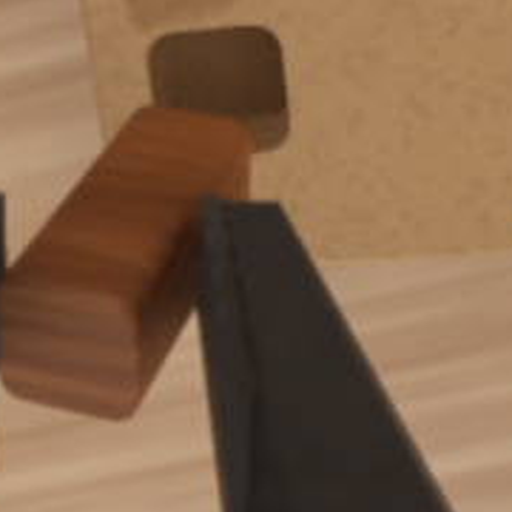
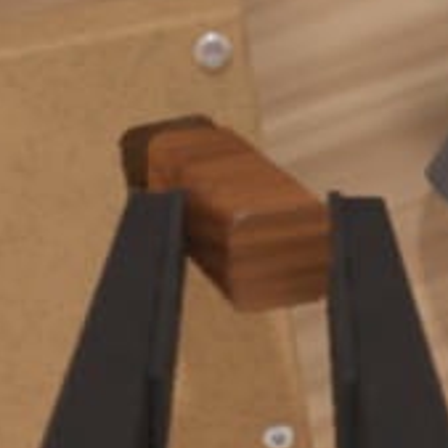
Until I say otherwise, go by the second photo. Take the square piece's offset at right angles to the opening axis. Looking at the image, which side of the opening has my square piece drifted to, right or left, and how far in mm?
Right, 2 mm
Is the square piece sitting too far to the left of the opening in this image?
No
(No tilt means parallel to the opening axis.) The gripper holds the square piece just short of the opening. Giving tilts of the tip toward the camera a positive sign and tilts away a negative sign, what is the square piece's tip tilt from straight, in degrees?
-3.6°
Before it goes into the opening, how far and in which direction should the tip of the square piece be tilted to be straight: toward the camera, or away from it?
3.6° toward the camera
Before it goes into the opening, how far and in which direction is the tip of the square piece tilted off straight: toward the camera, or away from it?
3.6° away from the camera
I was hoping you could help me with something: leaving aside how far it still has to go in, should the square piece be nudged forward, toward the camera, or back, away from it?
back
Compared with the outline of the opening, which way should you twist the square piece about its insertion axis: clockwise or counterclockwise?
Twist it counterclockwise.
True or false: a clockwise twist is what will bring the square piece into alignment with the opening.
False
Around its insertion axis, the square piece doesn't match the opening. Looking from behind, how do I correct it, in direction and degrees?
Counter-clockwise by 9.2°
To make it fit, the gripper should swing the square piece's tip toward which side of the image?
Right
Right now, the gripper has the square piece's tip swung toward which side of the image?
Left
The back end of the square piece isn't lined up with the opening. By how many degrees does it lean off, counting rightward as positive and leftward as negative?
+13.2°
